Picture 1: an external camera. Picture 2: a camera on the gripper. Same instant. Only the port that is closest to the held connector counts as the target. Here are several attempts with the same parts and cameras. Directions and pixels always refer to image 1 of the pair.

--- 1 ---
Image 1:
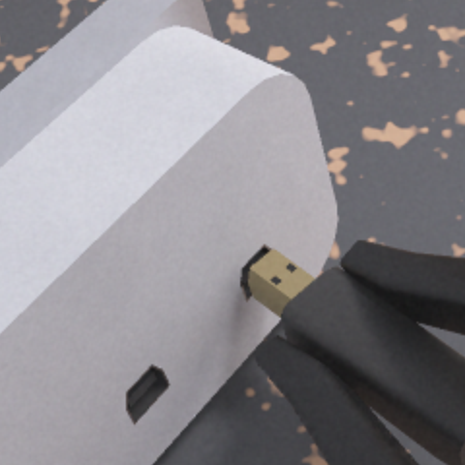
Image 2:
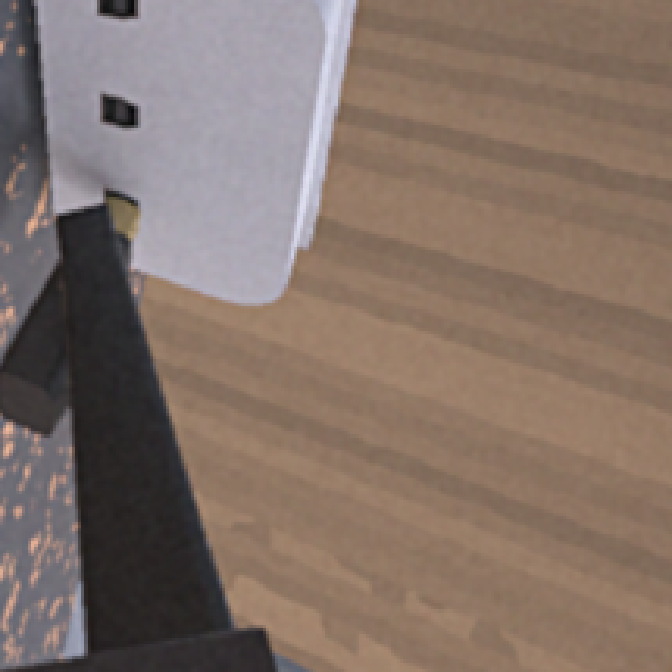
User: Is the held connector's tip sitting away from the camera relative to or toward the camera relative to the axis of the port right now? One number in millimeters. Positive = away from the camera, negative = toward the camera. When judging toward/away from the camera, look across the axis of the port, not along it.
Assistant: -1.4
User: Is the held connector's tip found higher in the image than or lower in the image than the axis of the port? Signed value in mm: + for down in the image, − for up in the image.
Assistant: -0.6
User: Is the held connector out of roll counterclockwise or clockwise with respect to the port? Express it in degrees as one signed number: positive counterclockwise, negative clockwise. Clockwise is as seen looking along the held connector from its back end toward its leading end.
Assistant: 0
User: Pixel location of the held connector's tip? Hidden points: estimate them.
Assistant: [265, 270]

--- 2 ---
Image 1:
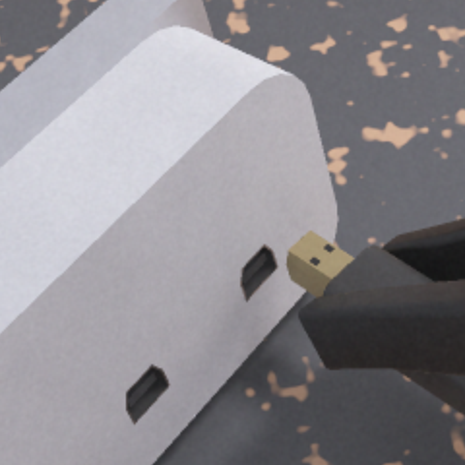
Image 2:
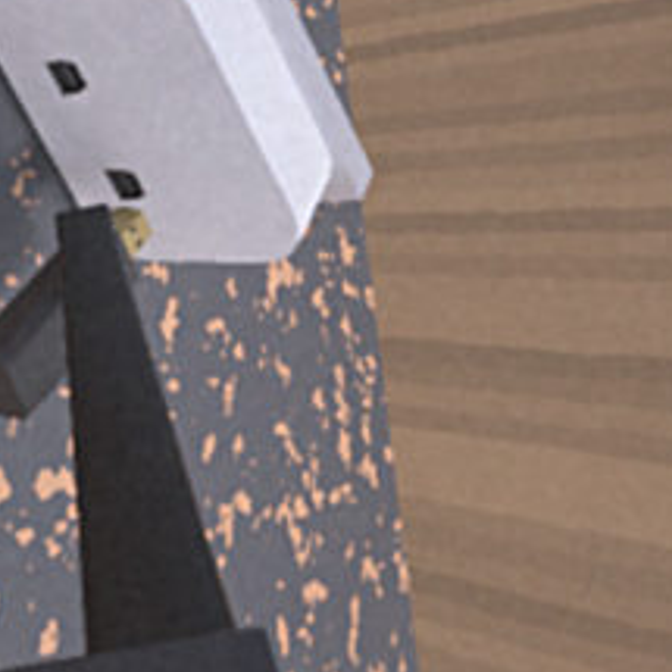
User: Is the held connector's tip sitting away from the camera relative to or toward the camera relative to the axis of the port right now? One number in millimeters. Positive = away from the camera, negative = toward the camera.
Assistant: 0.4
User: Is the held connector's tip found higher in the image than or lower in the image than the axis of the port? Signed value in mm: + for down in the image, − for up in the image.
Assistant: -6.3
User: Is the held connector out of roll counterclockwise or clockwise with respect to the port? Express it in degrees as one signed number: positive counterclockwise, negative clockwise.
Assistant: 0
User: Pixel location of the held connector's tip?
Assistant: [302, 252]

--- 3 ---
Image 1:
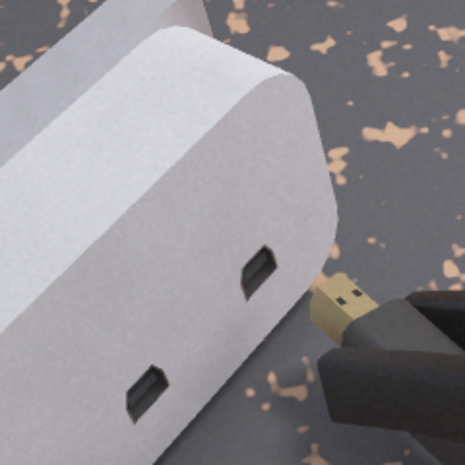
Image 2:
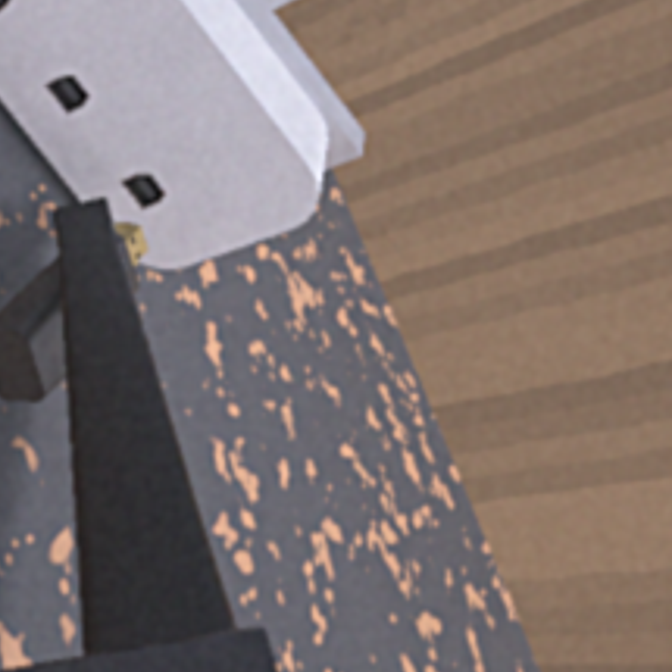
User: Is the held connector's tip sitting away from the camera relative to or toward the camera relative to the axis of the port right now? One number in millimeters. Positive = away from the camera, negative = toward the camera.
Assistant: 4.1
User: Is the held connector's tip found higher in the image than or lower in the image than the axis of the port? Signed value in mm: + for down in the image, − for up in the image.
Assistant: -2.0
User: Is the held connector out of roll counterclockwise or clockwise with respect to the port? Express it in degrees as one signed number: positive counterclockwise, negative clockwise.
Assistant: -15
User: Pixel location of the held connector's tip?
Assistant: [327, 293]
